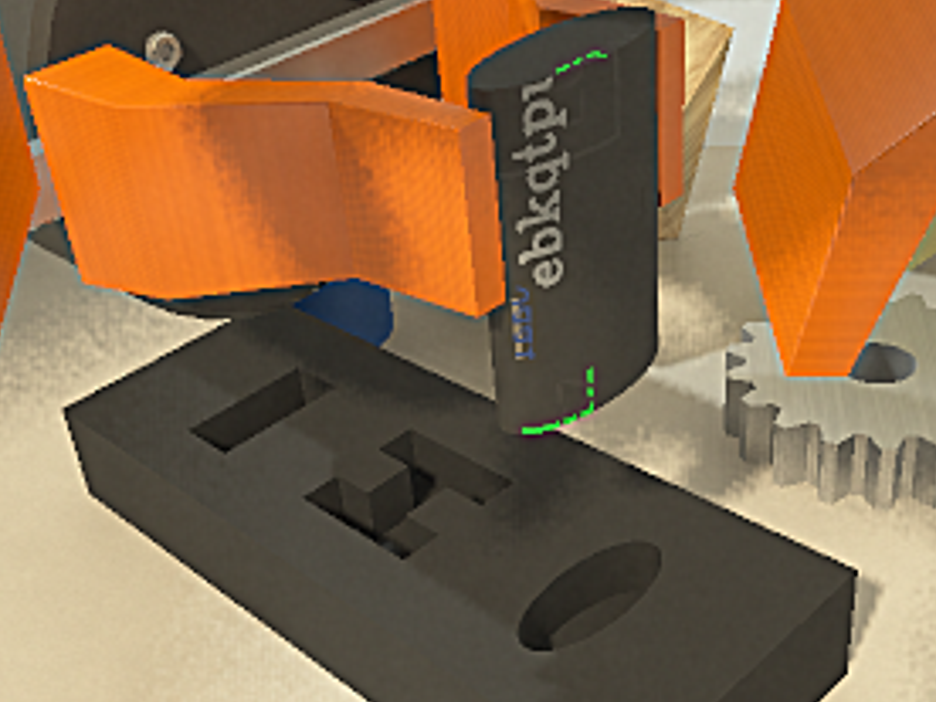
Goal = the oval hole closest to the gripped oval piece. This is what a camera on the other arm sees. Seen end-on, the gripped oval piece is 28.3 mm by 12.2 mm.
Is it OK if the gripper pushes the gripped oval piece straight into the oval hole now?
Yes. It's lined up and straight, so slide it straight in.
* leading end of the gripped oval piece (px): (580, 380)
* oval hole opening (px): (591, 593)
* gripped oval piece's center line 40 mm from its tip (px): (565, 82)
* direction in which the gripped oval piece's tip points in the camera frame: [0.13, 0.82, 0.56]
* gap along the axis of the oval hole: 37 mm
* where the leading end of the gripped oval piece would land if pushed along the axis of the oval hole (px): (591, 594)
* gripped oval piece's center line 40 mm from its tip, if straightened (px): (564, 82)
